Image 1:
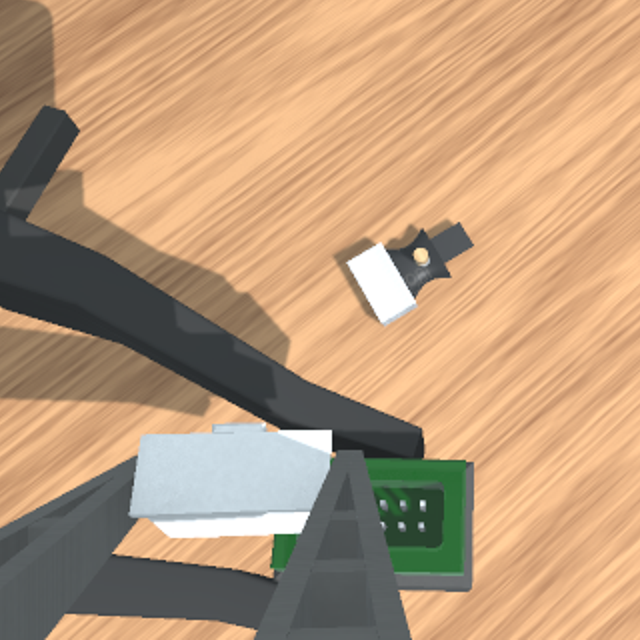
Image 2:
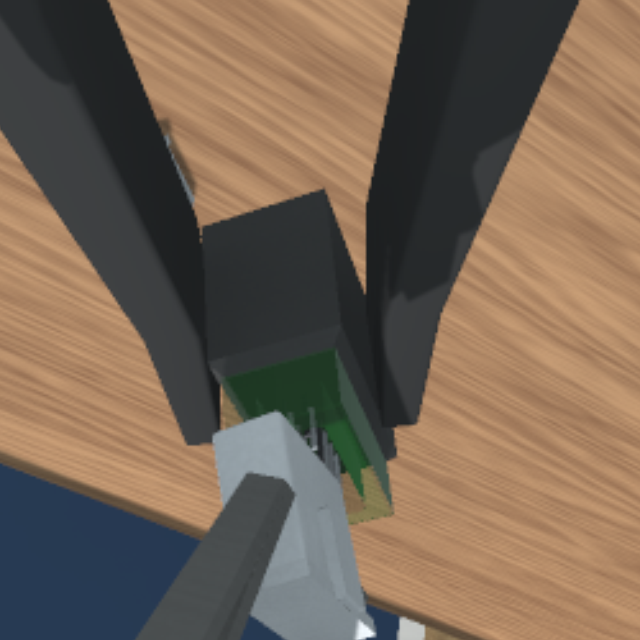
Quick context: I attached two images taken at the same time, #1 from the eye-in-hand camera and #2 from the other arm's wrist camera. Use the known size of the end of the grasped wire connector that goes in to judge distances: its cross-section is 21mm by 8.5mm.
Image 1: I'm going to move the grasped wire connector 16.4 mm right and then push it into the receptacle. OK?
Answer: Not yet. Tilt the grasped wire connector's rear end 6.7° left and 3.2° toward the bottom of the picture, pivoting on its leading end. Twist it 4.2° clockwise, as seen from its rear end. Then make that move, and guide it straight in.
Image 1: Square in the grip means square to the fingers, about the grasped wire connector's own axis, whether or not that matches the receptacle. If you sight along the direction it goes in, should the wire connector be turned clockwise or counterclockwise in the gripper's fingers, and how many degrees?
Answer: Clockwise, 1.8 degrees
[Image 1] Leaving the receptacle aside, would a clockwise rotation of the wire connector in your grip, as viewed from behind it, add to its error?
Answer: No
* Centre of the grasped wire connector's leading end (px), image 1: (249, 502)
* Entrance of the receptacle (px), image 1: (371, 512)
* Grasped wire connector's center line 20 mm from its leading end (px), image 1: (234, 472)
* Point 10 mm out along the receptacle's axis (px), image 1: (365, 504)
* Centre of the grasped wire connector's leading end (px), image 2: (279, 460)
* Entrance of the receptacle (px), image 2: (315, 478)
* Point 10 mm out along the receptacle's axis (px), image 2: (321, 540)
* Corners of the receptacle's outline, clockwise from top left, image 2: (256, 442), (324, 425), (367, 510), (307, 524)
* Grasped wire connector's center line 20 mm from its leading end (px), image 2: (307, 613)
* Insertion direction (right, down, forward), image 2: [-0.08, -0.87, 0.48]
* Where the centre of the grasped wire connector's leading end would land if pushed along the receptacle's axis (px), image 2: (275, 408)
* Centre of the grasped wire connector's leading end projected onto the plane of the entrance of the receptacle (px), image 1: (260, 509)
